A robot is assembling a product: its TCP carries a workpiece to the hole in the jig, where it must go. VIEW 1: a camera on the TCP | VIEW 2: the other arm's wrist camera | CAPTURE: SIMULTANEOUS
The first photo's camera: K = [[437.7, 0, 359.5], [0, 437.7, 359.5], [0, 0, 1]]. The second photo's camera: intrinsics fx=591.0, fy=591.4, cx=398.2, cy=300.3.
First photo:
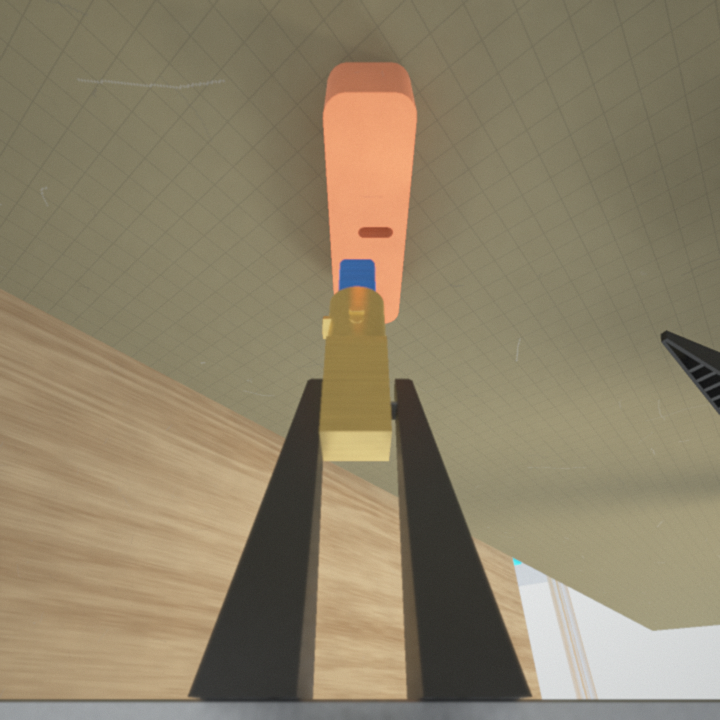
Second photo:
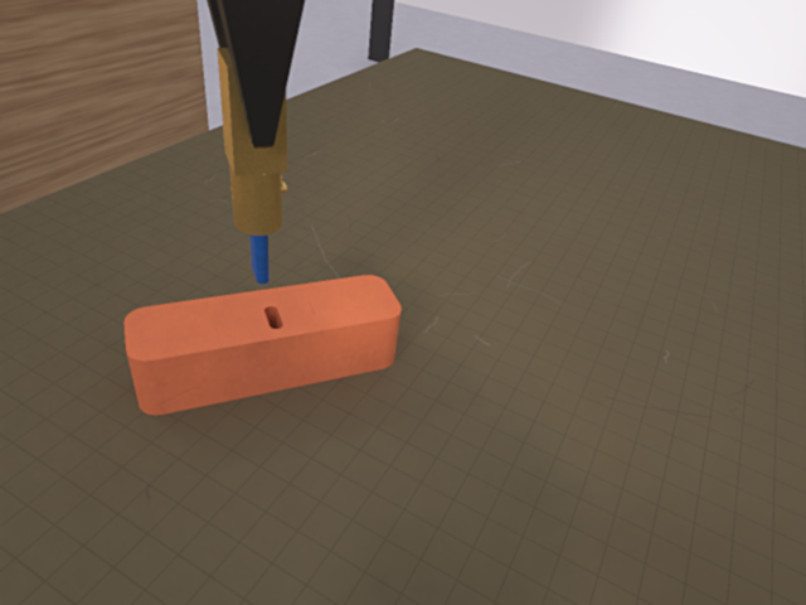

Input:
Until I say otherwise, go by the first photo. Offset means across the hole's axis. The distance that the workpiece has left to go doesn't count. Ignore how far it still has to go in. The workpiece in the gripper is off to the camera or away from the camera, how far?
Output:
Away from the camera, 3 mm.

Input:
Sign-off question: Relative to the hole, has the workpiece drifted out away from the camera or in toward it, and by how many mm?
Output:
Out away from the camera, 3 mm

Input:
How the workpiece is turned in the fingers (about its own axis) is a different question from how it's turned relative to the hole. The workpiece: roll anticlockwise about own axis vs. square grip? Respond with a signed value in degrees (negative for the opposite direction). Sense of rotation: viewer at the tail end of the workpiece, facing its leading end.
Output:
0

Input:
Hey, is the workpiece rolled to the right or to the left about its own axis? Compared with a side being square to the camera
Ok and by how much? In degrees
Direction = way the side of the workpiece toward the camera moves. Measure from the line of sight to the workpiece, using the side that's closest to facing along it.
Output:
left, 1°

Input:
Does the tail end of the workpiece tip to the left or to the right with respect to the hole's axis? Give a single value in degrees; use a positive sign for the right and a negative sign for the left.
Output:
0

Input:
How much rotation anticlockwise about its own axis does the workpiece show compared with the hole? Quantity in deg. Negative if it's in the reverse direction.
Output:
0
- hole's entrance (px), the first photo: (375, 232)
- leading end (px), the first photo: (357, 263)
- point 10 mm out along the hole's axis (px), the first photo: (376, 248)
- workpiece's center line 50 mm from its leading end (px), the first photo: (356, 368)
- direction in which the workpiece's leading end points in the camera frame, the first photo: [0.00, -0.77, 0.63]
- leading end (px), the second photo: (260, 274)
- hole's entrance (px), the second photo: (273, 317)
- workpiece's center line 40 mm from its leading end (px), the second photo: (255, 173)
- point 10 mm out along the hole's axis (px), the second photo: (272, 296)
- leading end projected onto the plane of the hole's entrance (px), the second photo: (261, 307)
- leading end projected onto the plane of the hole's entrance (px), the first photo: (357, 238)

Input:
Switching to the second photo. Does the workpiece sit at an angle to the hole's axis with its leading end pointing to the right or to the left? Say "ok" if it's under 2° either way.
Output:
ok
